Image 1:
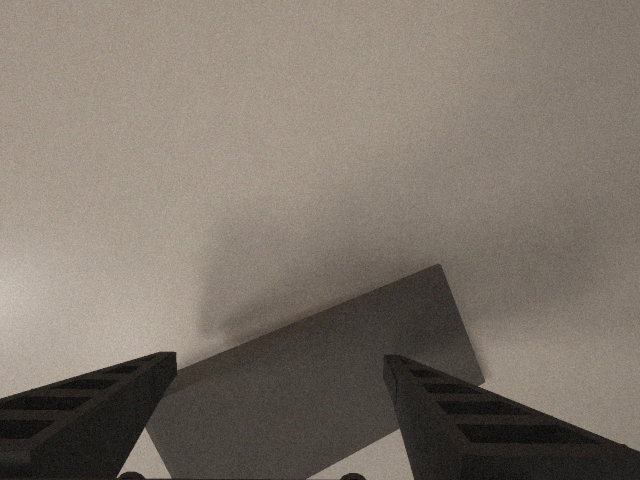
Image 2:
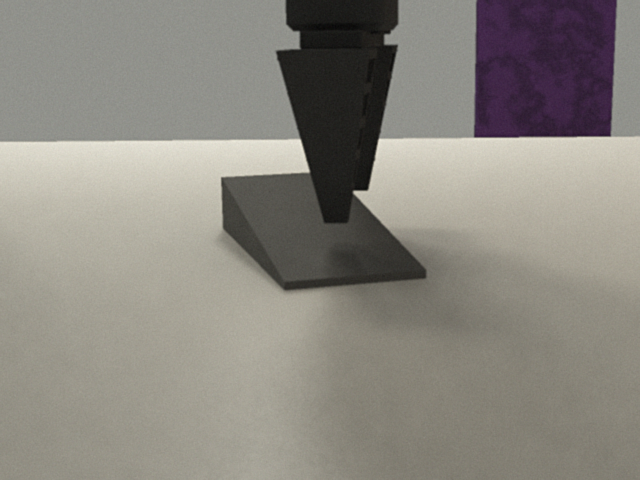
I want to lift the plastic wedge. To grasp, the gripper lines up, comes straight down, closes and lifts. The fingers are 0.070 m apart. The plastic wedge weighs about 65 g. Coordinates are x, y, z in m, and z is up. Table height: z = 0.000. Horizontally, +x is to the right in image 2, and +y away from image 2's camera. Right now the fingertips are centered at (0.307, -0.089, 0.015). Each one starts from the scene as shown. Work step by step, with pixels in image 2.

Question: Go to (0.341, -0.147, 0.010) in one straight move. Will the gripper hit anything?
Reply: Path of the gripper's tip: (348, 204) to (453, 246)
Height above the table: 0.015 m to 0.010 m
Nothing is in the way.
Answer: No

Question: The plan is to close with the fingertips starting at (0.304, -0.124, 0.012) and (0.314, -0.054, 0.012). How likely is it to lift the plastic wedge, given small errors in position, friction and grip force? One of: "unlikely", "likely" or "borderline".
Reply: Open fingertips: (342, 230) and (362, 199)
Their height above the table: 0.012 m
Way in: clear.
The fingers overlap it by 0.006 m from their tips.
They meet a corner or a slope.
That's too steep for friction to hold.
Answer: unlikely

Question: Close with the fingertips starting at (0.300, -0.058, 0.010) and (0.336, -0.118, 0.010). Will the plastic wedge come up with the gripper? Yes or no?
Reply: Open fingertips: (329, 205) and (429, 231)
Their height above the table: 0.010 m
Way in: a finger hits the plastic wedge at (330, 178).
Answer: No
